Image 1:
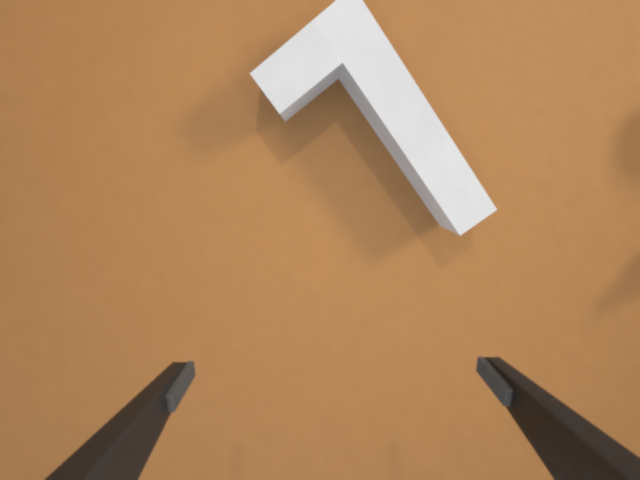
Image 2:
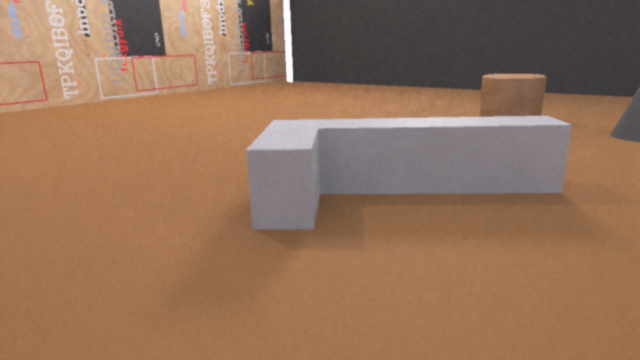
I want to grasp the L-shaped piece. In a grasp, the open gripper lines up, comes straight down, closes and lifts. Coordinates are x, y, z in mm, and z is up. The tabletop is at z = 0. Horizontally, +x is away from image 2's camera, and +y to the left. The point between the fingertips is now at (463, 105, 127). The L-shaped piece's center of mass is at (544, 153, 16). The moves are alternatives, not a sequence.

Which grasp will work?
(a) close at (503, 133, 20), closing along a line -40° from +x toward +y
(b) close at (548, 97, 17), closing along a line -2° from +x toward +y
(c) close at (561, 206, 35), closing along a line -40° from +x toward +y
(b)

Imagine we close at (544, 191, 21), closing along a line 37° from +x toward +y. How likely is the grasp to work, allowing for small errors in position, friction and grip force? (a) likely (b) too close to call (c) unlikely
a

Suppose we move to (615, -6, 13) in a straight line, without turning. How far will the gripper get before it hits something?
About 209 mm

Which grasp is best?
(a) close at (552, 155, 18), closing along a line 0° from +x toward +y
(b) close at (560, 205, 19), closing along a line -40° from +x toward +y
(a)

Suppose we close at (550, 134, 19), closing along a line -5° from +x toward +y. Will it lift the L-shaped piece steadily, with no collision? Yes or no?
Yes

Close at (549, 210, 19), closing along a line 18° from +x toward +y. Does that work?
No

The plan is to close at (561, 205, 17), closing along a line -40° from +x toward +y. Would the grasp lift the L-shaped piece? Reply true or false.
false

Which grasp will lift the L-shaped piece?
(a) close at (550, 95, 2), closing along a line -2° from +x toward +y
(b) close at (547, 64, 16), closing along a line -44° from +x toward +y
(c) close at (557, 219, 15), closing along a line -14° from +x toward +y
(a)

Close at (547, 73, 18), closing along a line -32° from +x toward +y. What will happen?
A finger catches its edge, and pushes it aside.
